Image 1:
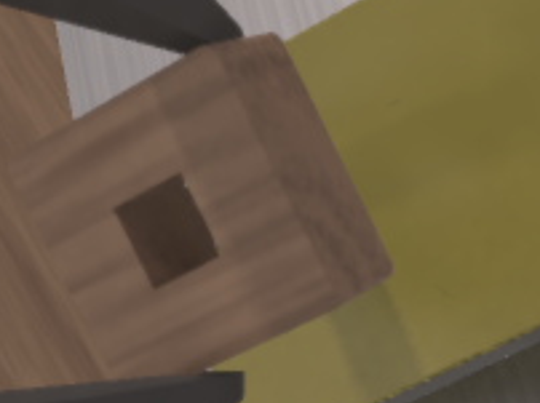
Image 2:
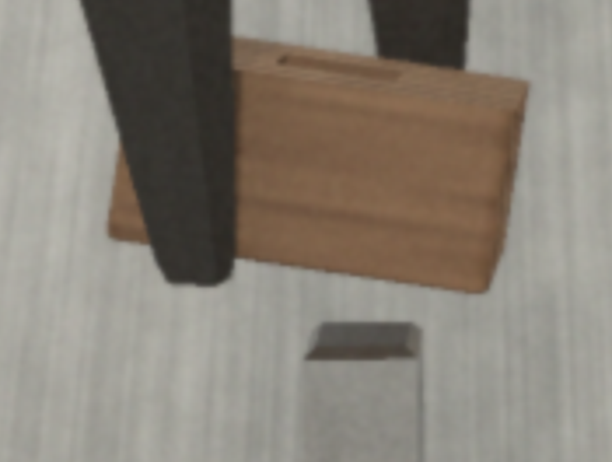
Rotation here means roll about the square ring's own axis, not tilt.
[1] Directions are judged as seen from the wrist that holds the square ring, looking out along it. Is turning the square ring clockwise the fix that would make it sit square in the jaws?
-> yes
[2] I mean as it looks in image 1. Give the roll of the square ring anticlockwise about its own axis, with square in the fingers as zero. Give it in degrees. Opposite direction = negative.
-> +22.5
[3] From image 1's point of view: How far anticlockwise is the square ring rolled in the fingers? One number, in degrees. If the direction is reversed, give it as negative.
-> +22.5
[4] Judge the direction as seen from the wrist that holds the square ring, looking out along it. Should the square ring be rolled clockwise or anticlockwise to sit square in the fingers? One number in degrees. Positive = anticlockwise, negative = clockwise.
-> -22.5
